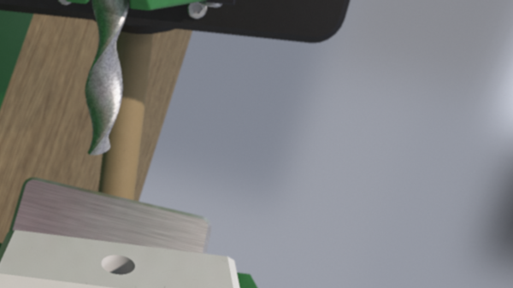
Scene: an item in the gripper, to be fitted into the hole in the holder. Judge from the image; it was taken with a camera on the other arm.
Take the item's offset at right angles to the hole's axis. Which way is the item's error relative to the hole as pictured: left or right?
Left

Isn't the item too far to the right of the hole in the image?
No

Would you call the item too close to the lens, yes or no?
Yes

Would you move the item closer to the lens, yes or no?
No
